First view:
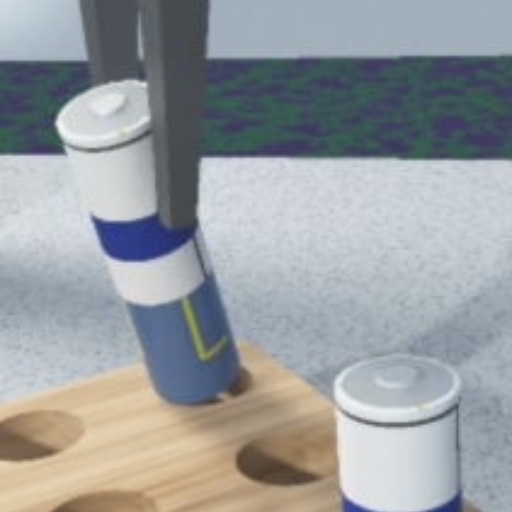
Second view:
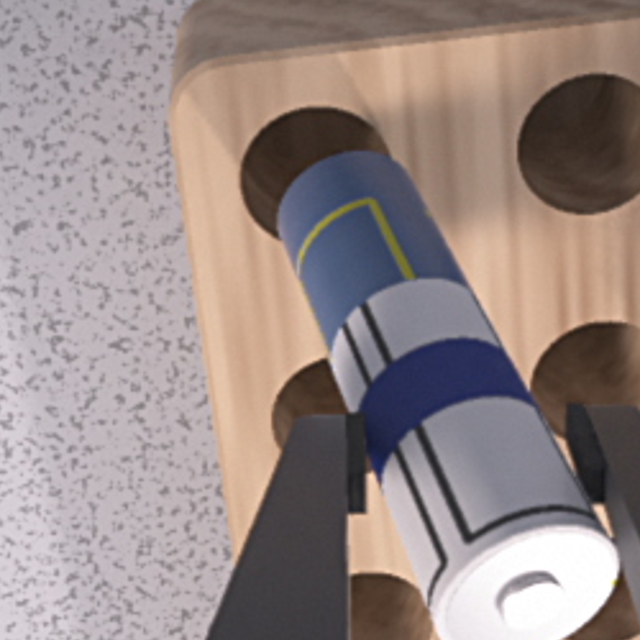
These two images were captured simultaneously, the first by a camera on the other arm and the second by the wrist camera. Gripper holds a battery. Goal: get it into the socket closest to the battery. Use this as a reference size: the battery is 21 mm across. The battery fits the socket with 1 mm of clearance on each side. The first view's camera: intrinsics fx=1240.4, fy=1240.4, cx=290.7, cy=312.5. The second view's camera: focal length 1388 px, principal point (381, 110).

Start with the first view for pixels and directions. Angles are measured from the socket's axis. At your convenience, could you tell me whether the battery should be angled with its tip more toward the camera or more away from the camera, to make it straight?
Toward
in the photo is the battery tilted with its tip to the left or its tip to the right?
right
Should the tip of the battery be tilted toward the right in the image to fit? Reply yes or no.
no
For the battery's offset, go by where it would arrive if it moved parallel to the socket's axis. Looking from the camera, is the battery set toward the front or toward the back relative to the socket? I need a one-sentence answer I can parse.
It is set toward the front.
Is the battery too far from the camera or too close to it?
Too close to the camera, by 4.6 mm.
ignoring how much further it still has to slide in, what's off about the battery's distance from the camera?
it's too close
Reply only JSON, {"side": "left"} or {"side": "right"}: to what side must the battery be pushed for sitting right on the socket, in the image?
{"side": "right"}
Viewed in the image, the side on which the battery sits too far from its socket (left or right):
Left
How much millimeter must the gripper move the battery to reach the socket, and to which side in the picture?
1.6 mm to the right
